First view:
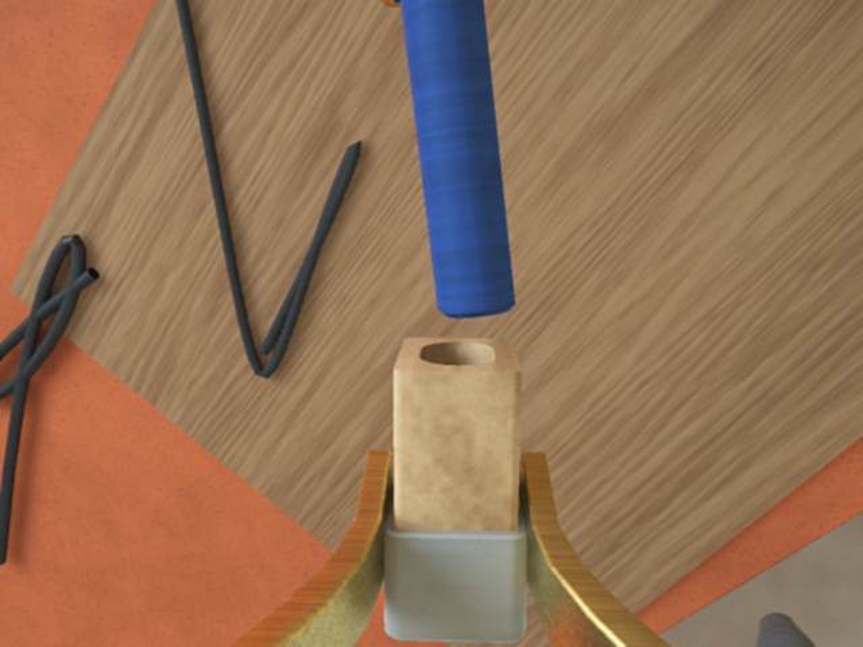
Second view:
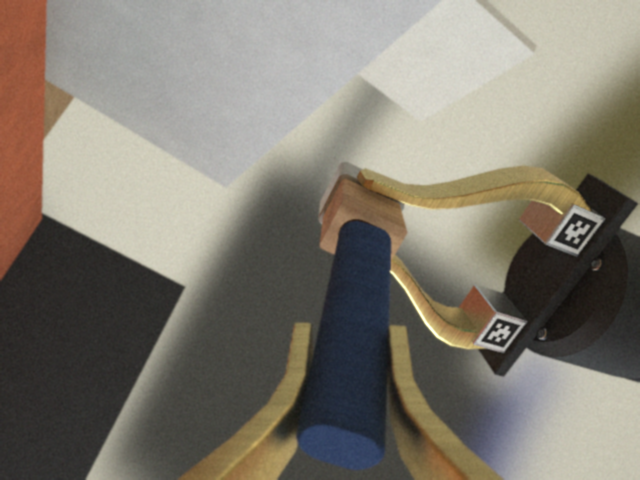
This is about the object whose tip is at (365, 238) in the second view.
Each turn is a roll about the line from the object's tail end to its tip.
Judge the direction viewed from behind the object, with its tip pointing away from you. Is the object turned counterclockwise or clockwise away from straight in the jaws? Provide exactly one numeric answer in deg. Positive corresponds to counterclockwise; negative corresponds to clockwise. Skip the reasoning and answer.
-17

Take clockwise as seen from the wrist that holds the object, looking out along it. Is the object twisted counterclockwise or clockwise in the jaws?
clockwise

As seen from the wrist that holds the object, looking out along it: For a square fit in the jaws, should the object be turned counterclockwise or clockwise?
counterclockwise

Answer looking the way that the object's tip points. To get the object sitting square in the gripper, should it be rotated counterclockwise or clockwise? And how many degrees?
counterclockwise, 17°
